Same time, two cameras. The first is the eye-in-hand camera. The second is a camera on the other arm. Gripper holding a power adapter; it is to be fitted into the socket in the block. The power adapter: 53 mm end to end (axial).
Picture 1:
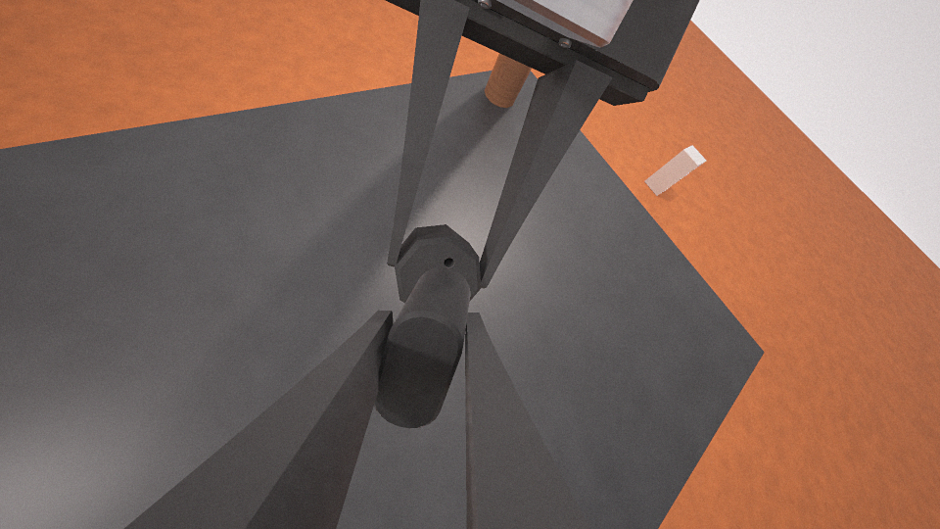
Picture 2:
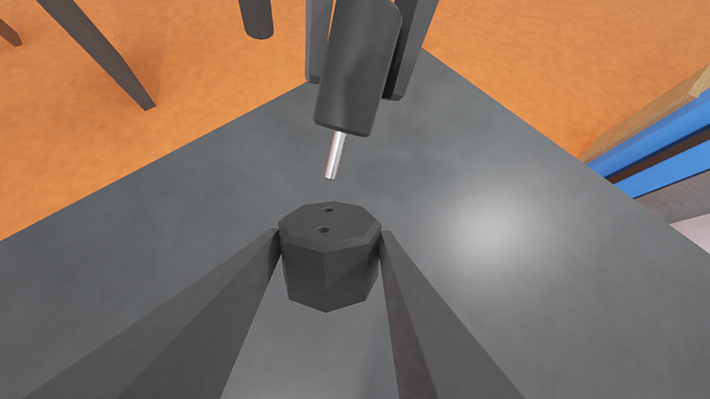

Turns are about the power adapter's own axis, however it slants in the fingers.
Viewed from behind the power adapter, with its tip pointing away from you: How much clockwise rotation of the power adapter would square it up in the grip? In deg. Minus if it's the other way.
-16
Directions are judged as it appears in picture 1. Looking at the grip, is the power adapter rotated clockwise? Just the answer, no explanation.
Yes
